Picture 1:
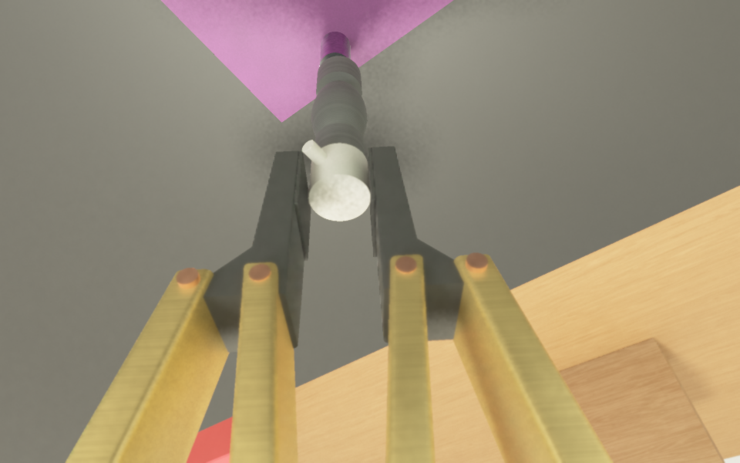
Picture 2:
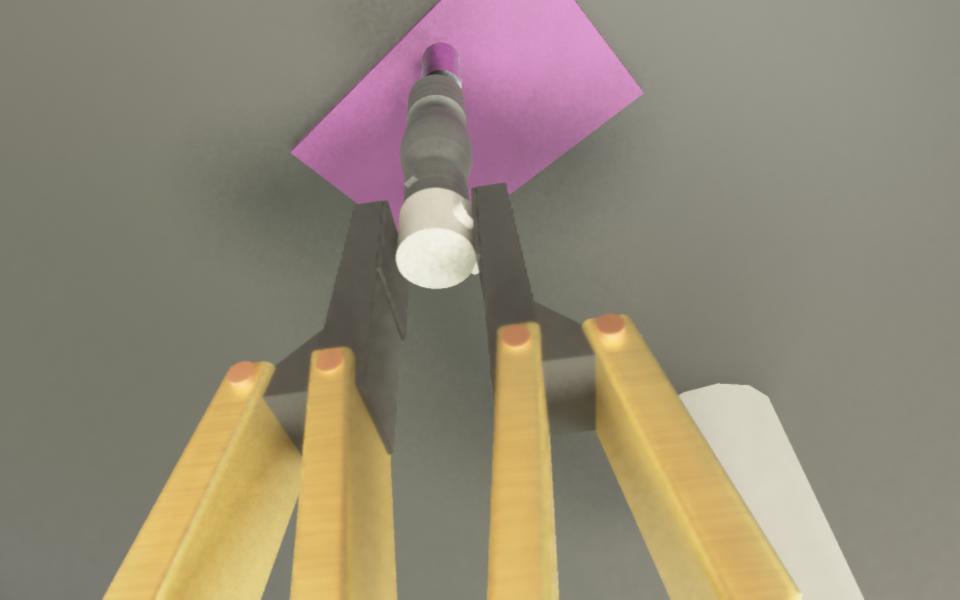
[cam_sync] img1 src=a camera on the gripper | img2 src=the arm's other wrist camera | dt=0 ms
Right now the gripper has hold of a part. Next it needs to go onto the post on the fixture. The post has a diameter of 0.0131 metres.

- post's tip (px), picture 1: (335, 68)
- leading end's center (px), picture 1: (339, 76)
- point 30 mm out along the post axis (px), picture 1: (335, 104)
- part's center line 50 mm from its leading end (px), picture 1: (339, 148)
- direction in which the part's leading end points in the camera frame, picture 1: [-0.05, -0.70, 0.71]
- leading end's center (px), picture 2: (436, 101)
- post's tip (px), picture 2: (441, 89)
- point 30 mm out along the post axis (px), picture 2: (441, 137)
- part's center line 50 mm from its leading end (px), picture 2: (436, 194)
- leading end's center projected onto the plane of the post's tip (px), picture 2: (436, 90)
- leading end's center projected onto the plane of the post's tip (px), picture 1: (339, 68)
